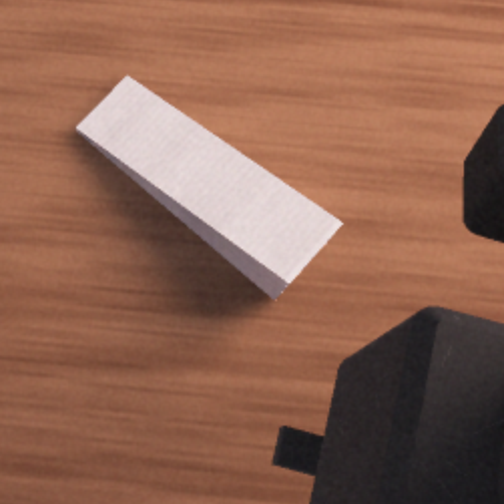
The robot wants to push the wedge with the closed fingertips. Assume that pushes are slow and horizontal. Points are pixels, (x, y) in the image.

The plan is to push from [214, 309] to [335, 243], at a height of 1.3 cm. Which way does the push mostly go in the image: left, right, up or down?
right

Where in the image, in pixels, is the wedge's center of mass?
[228, 201]

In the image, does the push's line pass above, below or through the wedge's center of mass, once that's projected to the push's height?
Below it

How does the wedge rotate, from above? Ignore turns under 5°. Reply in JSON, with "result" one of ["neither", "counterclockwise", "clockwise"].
{"result": "counterclockwise"}
